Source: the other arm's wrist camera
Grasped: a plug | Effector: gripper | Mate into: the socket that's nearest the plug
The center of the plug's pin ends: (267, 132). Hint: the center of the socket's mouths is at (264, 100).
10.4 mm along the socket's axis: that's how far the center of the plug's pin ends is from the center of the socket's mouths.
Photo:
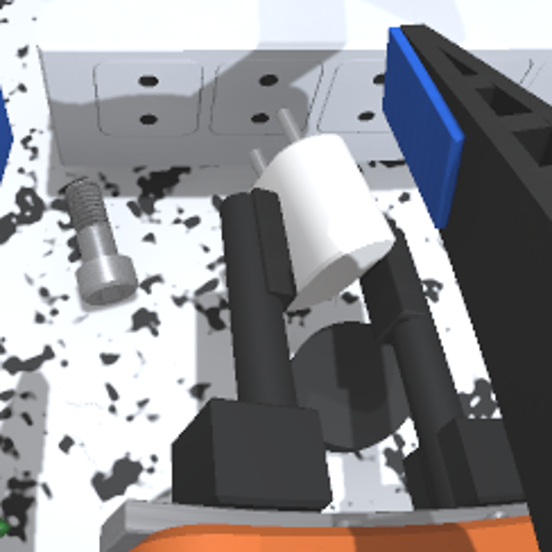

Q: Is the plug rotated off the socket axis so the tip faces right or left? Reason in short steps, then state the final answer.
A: Tip at (267, 132)
30 mm back along its center line: (310, 222)
If it were straight, that would be at (278, 227)
The difference has a component of 32.3 px right
At about 3.8 px/mm, that's 32.3 / 3.8 = 8.5 mm
Its tail end leans asin(8.5 / 30) = 16° that way, so its tip points left
Final answer: left
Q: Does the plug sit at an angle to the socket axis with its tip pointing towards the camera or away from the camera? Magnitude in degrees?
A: towards, 4°
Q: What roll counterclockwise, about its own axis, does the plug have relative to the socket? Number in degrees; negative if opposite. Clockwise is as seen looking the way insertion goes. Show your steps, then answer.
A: Across its tip, its midline runs from (261, 132) to (273, 131)
Matched to the socket, that would run from (260, 134) to (274, 130)
So it's rolled about 18° clockwise
Final answer: -18
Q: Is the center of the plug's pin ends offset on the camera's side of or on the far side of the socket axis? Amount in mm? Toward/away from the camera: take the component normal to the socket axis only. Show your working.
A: Tip at (267, 132), socket at (264, 100)
Gap along the axis ≈ 10.4 mm
Pushed straight in, it lands at (263, 102)
Its miss has a component of 2.0 px away from the camera
Scale that way ≈ 1.96 px/mm
Offset = 2.0 / 1.96 = 1.0 mm
Final answer: far side, 1.0 mm
